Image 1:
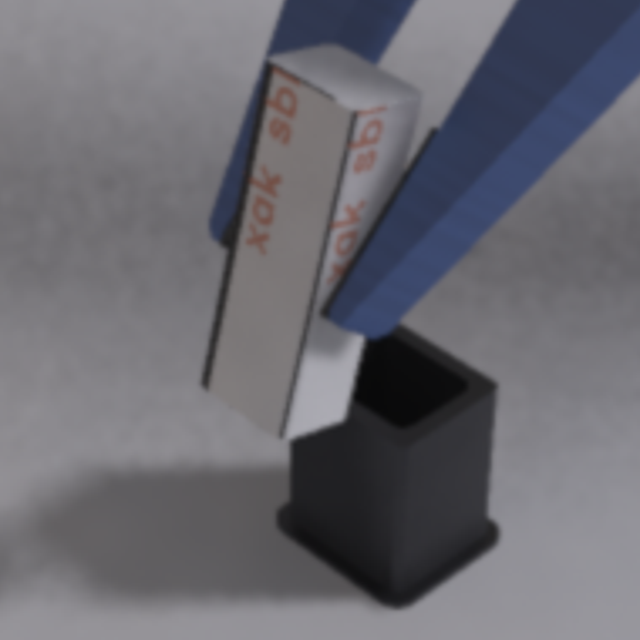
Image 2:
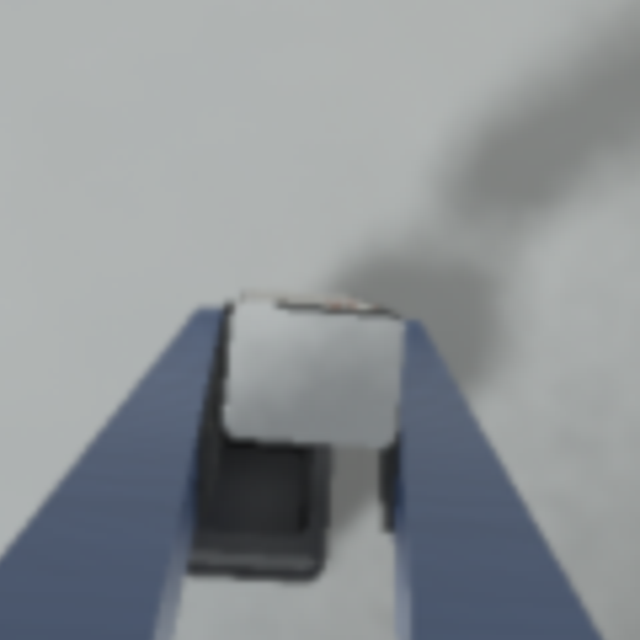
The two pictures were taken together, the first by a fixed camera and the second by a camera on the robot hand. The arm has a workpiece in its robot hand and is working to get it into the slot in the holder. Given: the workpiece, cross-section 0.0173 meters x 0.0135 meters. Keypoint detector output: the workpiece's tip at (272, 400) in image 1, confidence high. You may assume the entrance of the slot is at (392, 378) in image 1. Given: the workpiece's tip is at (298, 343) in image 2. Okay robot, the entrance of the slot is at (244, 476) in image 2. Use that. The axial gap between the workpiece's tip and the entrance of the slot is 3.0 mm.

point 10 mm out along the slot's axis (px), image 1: (394, 324)
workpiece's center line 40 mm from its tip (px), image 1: (330, 140)
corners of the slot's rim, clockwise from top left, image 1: (310, 372), (382, 327), (475, 385), (403, 433)
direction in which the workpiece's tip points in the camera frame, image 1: [-0.13, 0.83, 0.55]
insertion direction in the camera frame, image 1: [0.08, 0.73, 0.68]
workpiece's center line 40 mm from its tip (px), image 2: (311, 366)
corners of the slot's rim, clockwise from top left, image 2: (180, 416), (315, 425), (309, 537), (169, 529)
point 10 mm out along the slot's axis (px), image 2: (245, 467)
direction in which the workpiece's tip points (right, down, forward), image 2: [-0.06, 0.12, 0.99]
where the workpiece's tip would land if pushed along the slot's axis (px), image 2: (297, 347)
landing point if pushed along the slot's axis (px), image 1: (272, 416)

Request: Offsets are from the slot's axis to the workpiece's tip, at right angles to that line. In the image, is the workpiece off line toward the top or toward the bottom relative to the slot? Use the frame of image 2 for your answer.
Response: Toward the top

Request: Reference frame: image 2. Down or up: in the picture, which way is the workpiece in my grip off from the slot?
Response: up

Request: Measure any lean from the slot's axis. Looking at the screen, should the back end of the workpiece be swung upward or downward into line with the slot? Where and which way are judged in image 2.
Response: upward

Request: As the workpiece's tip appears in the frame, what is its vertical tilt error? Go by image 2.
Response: Tip tilted up

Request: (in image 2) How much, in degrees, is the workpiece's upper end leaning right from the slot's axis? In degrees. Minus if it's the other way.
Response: -1

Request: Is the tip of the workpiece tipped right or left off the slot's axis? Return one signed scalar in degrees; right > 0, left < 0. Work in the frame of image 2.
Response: 1

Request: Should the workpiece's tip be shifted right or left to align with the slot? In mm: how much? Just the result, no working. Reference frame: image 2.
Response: left, 6.9 mm
